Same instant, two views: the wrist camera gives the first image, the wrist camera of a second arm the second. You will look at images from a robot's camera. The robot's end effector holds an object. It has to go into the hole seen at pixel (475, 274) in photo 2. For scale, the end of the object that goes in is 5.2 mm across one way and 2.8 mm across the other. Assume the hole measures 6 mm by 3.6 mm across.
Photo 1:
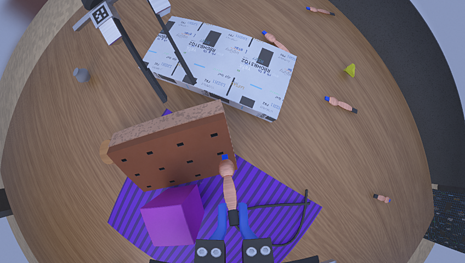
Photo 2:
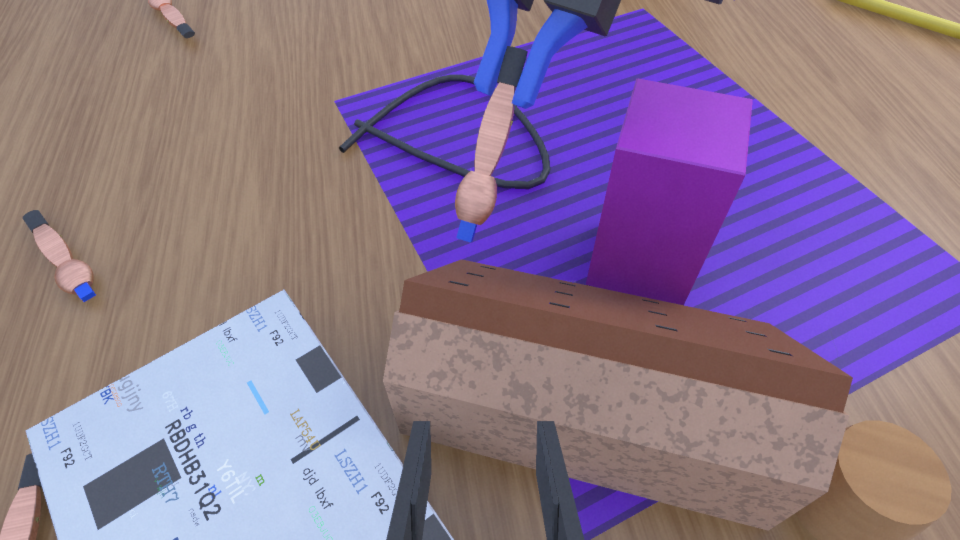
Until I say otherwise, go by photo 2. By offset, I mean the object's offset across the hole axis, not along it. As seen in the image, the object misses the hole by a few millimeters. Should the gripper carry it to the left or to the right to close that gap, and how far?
To the right, 5.9 mm

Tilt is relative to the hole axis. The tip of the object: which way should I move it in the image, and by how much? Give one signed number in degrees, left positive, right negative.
-5°

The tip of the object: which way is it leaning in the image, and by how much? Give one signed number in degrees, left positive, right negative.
5°

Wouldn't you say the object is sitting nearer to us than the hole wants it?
Yes

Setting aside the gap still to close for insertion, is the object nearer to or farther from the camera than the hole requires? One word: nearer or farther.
nearer
